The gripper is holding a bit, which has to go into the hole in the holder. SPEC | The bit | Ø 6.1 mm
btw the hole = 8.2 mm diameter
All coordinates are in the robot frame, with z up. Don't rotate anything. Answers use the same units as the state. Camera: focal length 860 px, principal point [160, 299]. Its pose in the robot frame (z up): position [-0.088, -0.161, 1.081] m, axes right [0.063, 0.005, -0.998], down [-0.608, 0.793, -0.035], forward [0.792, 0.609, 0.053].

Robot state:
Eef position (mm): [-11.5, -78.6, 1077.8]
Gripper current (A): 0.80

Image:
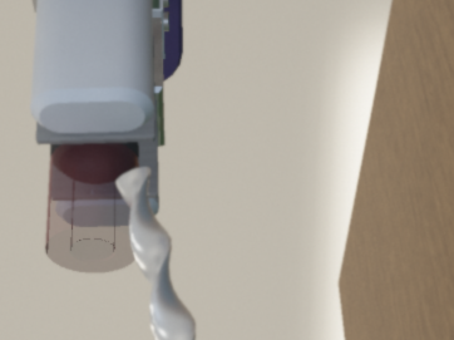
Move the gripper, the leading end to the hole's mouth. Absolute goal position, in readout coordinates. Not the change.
[1.6, -55.1, 1087.1]
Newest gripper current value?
0.80 A
